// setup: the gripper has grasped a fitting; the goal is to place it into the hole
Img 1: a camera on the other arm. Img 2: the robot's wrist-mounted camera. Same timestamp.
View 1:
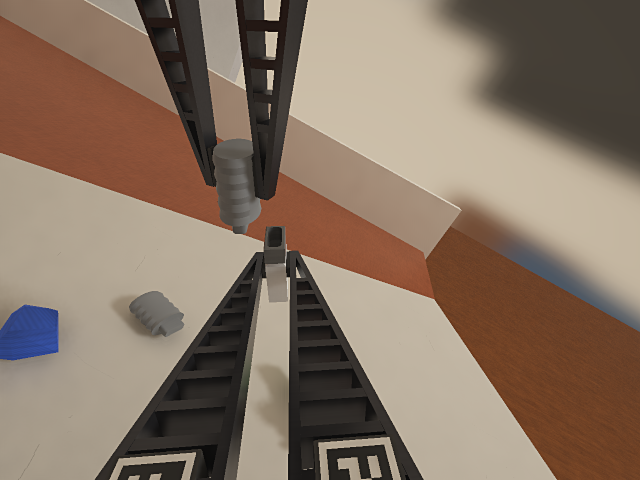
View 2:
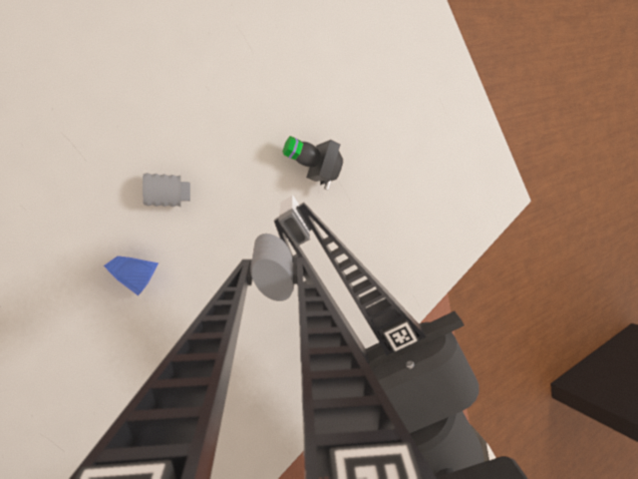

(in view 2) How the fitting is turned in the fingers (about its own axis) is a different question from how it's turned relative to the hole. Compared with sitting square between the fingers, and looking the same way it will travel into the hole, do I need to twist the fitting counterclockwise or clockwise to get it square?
clockwise

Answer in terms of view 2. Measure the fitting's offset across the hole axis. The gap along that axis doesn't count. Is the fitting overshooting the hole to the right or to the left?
left

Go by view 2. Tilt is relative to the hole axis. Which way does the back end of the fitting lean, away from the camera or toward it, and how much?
Toward the camera, 2 degrees.

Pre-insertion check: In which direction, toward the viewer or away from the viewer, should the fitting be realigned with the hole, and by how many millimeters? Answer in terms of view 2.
Toward the viewer, 7.8 mm

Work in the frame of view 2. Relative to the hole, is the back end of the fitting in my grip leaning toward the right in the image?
Yes
